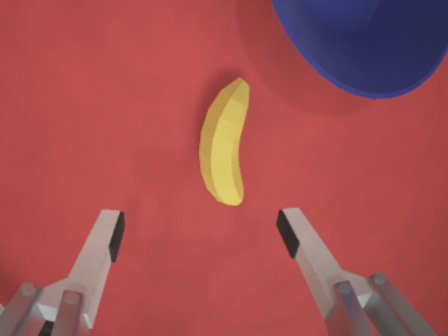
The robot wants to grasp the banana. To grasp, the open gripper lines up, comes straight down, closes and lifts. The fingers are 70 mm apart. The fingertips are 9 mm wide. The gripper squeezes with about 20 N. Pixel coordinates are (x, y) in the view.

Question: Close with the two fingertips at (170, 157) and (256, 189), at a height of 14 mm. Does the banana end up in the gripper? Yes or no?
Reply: No
